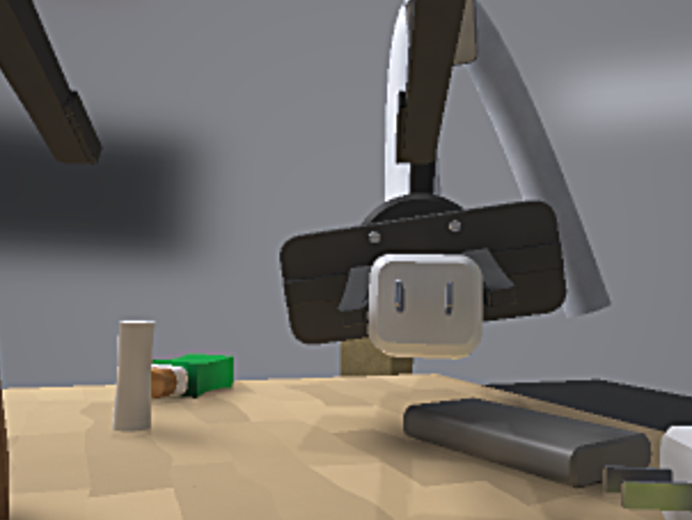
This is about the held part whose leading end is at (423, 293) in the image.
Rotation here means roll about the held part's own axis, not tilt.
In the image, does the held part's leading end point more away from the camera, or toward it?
Toward

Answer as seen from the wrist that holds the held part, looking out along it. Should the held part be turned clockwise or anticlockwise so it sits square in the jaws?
Clockwise
